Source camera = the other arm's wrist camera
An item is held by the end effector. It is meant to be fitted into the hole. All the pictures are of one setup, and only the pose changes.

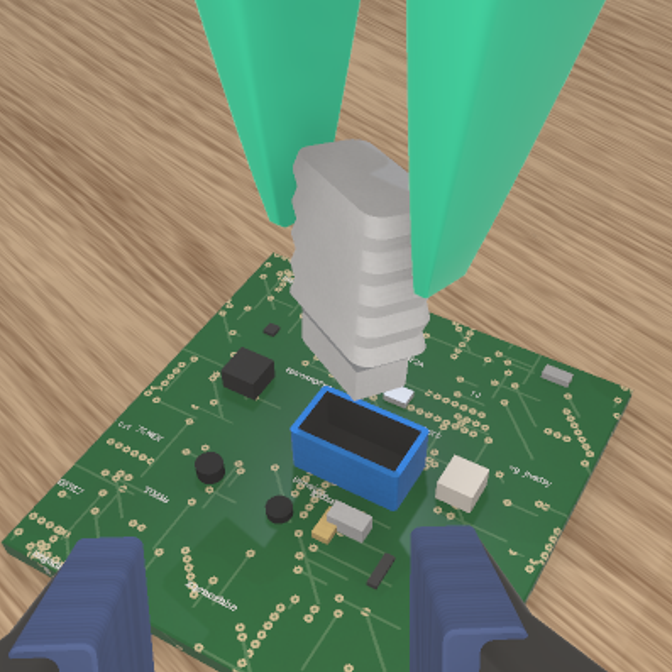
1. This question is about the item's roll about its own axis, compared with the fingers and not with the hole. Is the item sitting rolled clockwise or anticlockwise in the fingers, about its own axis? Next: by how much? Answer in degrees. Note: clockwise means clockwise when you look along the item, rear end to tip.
Clockwise, 20 deg
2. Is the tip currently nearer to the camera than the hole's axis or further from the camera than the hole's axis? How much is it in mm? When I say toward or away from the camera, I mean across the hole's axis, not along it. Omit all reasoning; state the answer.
Further, 4 mm
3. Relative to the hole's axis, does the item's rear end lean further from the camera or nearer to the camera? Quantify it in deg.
Further, 10 deg
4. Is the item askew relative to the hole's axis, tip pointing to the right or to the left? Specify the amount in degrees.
Left, 4 deg
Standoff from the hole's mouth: 18 mm

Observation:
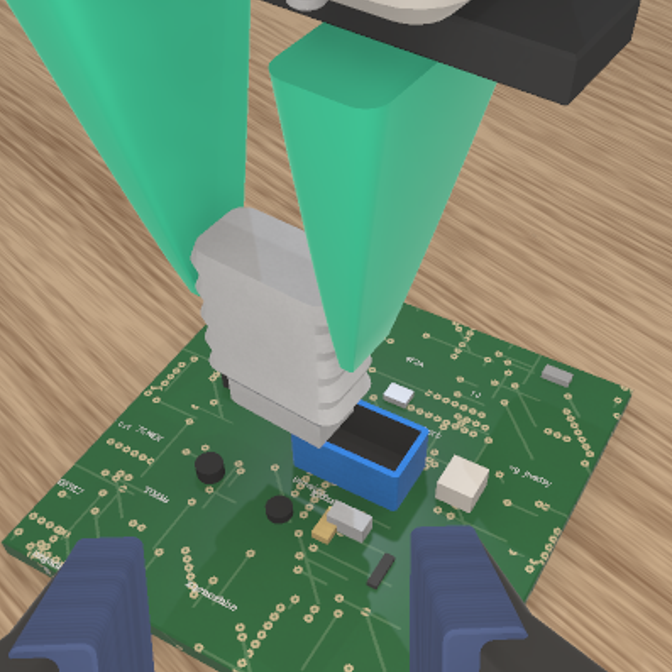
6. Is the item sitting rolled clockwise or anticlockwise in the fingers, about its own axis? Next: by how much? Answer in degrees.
0 deg
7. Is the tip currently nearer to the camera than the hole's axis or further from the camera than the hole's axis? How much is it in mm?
Nearer, 2 mm
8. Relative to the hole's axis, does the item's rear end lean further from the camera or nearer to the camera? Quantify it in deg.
0 deg
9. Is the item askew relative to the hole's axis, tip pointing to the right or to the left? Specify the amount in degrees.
0 deg
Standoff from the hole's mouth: 10 mm

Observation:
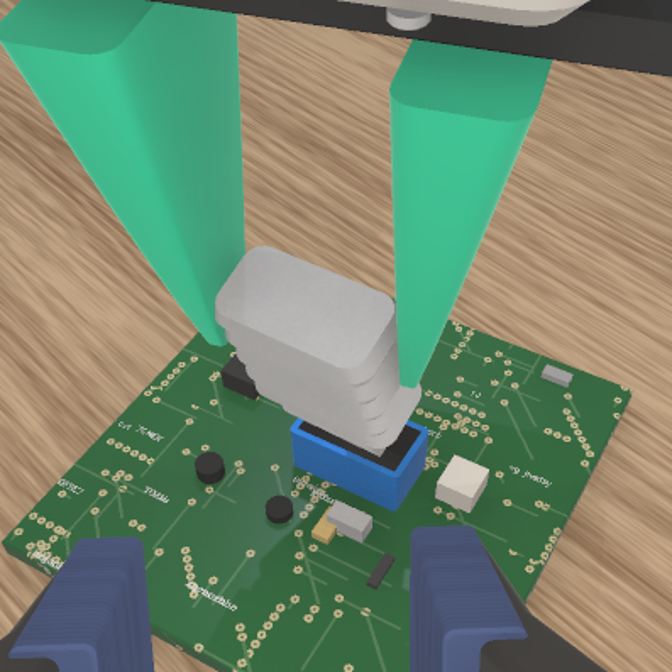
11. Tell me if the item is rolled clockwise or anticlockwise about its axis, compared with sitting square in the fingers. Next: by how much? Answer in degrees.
Clockwise, 15 deg
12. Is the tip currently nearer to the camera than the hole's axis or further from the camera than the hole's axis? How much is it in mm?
Nearer, 5 mm
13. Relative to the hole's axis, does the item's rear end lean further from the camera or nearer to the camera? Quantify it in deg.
Nearer, 14 deg
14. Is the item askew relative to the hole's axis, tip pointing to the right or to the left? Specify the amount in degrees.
Right, 10 deg
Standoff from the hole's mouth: 12 mm

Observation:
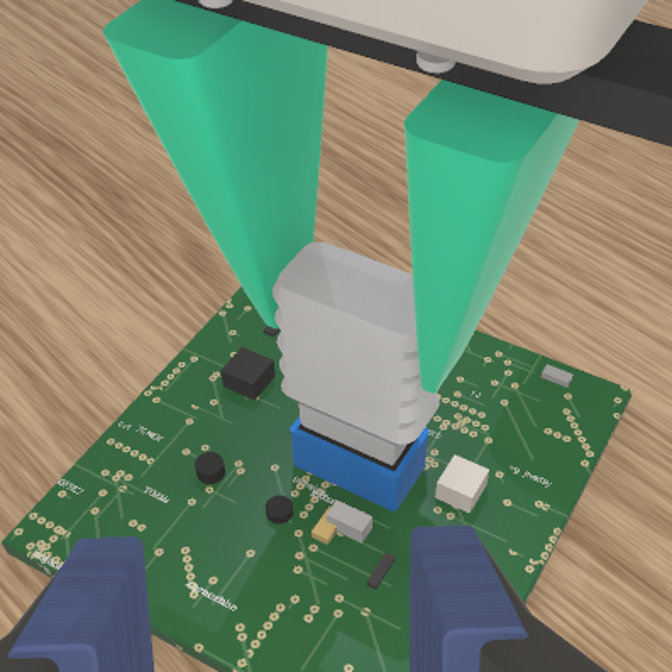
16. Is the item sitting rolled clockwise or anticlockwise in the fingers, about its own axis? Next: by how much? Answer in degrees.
0 deg
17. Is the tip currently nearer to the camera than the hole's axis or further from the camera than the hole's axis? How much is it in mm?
0 mm
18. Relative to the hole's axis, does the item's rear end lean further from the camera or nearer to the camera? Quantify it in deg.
0 deg
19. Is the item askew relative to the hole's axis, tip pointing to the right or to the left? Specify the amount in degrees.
0 deg
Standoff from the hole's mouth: 1 mm

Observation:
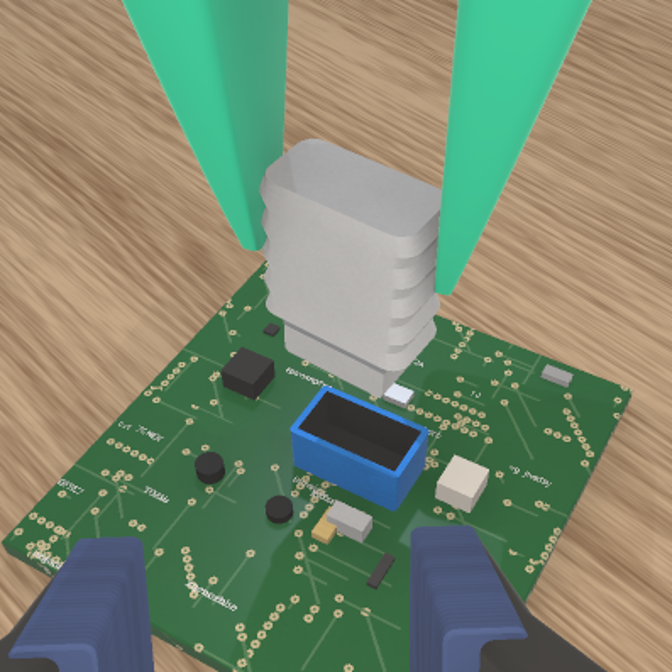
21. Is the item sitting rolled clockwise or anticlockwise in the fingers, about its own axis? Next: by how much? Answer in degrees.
Clockwise, 16 deg
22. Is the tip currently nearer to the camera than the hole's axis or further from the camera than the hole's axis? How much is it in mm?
Further, 1 mm
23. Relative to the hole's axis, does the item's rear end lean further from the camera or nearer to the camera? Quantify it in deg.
0 deg
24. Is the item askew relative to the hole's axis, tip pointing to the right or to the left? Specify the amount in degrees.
Left, 2 deg
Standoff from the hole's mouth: 22 mm

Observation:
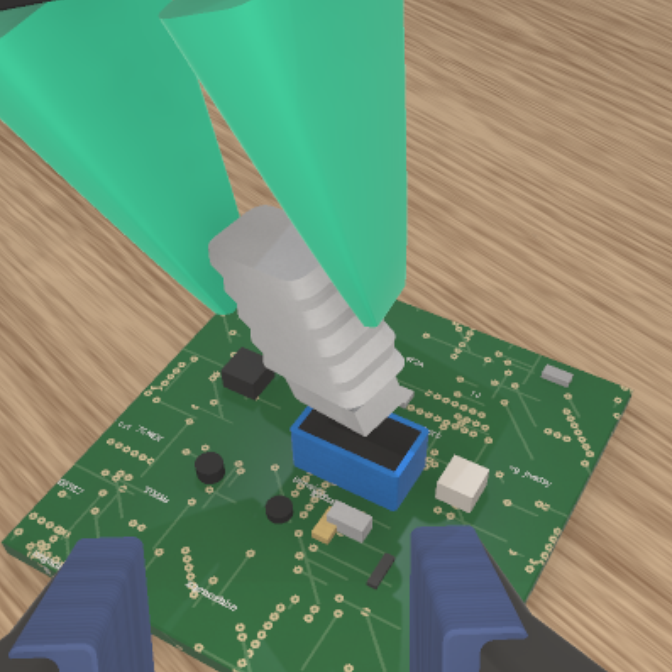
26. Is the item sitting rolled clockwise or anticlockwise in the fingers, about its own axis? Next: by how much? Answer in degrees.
Clockwise, 18 deg
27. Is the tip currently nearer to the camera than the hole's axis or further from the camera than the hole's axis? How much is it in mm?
Nearer, 1 mm
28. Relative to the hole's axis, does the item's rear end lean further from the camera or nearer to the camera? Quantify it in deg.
Further, 7 deg
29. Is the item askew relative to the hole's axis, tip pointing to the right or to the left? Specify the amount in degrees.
Right, 19 deg
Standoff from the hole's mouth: 10 mm

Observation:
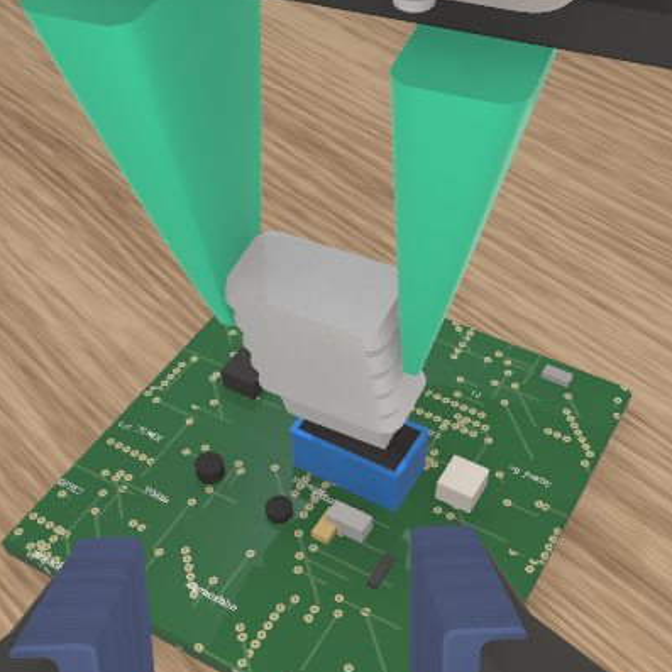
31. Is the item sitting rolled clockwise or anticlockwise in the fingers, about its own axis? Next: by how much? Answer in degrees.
Clockwise, 7 deg
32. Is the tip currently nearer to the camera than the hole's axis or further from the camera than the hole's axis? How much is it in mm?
Nearer, 4 mm
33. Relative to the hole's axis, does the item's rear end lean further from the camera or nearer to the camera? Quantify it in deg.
Nearer, 8 deg
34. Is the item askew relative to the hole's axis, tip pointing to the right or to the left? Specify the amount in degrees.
Right, 8 deg
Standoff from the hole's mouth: 11 mm
